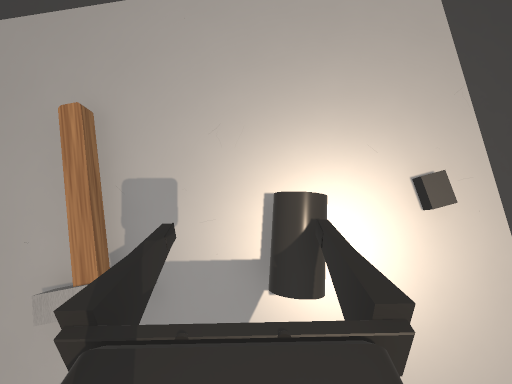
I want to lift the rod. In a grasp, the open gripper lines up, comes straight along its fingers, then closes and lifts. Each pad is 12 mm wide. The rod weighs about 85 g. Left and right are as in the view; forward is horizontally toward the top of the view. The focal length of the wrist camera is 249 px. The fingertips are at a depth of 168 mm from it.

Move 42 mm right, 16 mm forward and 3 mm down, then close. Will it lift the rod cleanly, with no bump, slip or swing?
No

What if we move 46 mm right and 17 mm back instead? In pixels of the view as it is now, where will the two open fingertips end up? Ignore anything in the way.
(243, 255) and (387, 252)
